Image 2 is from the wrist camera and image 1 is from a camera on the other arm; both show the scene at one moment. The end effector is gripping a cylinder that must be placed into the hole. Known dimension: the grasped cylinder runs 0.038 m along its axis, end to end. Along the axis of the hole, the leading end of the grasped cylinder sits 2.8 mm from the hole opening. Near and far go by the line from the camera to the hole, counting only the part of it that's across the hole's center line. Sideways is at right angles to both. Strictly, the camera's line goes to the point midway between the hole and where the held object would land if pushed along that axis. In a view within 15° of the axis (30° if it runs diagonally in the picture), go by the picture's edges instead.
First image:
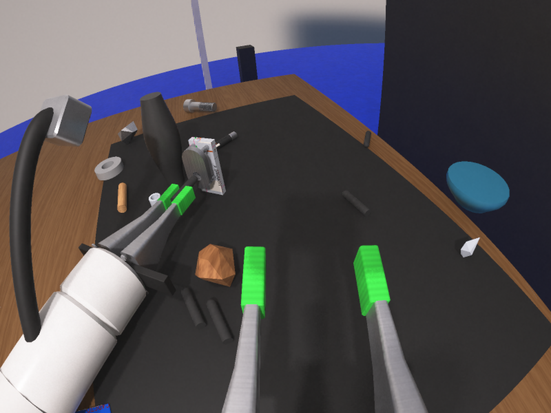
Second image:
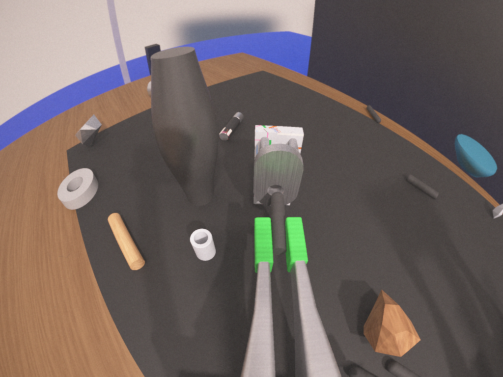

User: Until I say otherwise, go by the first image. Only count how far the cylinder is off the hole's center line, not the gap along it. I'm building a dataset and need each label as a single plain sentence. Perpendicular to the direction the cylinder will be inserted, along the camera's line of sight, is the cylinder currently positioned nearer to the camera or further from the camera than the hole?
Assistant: It is positioned nearer to the camera.
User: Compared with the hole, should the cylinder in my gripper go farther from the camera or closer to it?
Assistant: It should go farther from the camera.
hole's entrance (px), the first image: (196, 176)
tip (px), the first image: (195, 177)
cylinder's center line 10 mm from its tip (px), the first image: (190, 183)
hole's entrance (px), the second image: (275, 190)
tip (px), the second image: (277, 193)
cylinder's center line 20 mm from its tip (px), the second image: (278, 221)
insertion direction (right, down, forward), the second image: [0.05, -0.73, 0.68]
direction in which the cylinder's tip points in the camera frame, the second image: [0.05, -0.73, 0.68]
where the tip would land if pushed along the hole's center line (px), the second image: (277, 189)
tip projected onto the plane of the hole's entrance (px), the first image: (197, 175)
